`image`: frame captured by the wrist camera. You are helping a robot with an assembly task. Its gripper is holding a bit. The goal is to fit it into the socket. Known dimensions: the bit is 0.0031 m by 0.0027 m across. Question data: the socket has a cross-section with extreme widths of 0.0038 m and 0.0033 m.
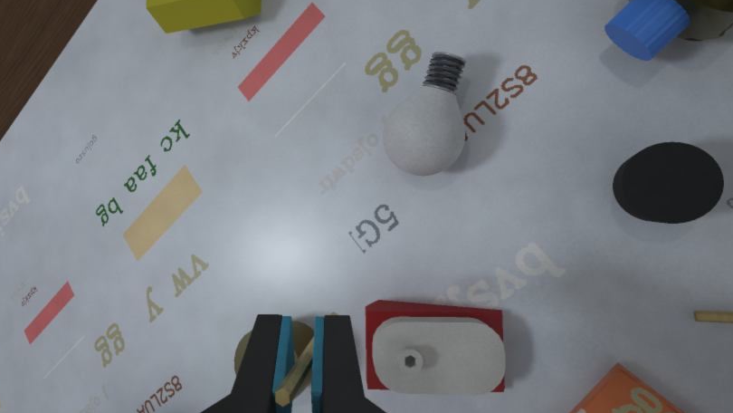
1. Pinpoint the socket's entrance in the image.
(410,361)
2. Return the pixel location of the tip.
(333,317)
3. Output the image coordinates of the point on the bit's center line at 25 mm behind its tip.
(319,339)
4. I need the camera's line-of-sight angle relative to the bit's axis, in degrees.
14.6
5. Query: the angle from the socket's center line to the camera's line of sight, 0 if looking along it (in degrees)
18.8
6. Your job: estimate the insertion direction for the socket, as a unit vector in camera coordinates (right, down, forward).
[0.07, 0.06, 1.00]
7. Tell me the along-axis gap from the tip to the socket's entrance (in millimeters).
10.2
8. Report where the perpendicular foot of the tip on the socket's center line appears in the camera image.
(416,372)
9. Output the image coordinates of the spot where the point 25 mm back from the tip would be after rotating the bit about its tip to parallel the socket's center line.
(332,340)
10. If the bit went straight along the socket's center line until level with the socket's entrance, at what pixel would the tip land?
(334,309)
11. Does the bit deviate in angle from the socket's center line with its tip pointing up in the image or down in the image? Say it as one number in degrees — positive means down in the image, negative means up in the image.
0.0
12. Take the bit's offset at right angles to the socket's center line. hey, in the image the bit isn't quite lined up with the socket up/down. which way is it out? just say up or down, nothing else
up
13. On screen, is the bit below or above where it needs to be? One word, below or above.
above
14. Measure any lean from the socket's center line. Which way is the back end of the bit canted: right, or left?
It's canted left.
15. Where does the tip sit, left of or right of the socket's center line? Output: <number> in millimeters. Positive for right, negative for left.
-23.7
